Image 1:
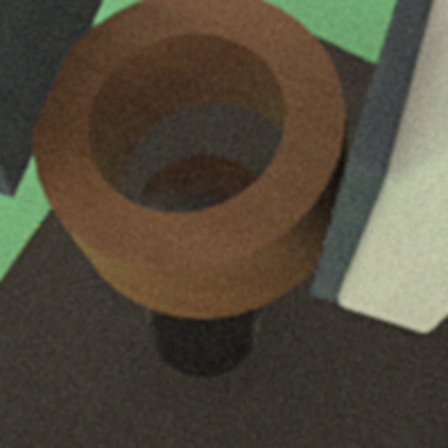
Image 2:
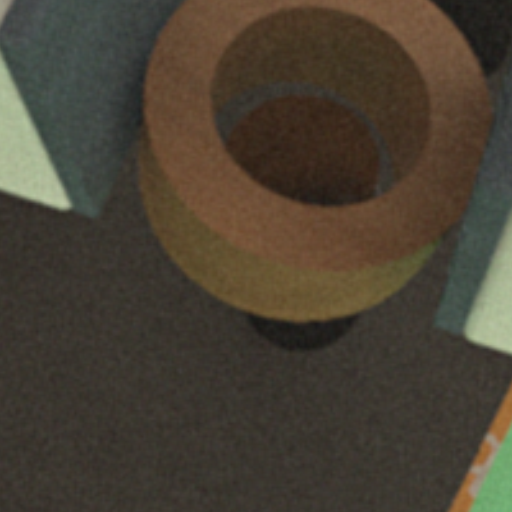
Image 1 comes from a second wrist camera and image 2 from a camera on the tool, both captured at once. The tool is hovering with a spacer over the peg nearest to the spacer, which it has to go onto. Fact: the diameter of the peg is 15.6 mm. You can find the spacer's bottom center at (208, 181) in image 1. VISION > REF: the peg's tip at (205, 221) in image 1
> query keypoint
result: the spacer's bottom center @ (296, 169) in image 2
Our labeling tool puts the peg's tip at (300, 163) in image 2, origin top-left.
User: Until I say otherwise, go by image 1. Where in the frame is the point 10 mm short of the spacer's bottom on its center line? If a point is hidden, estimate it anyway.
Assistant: (192, 137)
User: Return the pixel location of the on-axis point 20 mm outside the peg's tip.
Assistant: (206, 139)
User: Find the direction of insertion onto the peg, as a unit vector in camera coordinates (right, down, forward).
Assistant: [0.00, 0.48, 0.88]
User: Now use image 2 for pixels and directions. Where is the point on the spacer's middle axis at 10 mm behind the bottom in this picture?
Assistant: (314, 122)
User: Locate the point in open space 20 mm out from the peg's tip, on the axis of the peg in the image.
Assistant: (299, 59)
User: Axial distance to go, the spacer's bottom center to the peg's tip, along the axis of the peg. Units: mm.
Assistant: 4.5 mm
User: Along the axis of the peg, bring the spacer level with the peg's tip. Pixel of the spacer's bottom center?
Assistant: (296, 188)
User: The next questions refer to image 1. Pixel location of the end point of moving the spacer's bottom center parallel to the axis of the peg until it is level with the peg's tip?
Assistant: (208, 197)
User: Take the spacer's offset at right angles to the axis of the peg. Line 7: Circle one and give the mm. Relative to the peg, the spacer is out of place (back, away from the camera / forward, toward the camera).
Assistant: Back, away from the camera, 2.7 mm
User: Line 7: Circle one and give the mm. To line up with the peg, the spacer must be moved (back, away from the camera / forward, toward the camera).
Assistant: Forward, toward the camera, 2.7 mm
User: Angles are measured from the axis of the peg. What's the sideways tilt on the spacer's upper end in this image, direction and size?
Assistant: Left, 9.6°
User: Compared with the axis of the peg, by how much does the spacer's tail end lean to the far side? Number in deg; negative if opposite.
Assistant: 1.0
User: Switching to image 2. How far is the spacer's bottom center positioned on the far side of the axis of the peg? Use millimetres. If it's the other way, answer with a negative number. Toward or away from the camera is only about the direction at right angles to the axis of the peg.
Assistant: -2.7
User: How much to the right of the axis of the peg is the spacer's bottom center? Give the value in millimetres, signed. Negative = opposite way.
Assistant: -0.4
